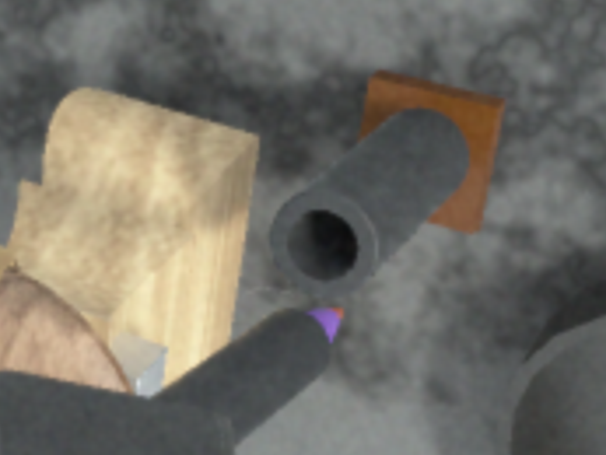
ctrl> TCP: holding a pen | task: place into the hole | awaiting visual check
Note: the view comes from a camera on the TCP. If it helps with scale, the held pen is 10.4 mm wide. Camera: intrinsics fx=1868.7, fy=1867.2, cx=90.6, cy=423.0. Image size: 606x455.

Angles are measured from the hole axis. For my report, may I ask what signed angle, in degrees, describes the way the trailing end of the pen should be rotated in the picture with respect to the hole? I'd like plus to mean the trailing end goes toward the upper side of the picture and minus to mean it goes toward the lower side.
-7°
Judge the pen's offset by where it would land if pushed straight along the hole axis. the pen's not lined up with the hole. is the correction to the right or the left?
to the left
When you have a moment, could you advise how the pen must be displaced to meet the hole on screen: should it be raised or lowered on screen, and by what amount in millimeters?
Raised, 5.6 mm
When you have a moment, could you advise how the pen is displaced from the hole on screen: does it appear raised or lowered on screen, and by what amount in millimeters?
Lowered, 5.6 mm
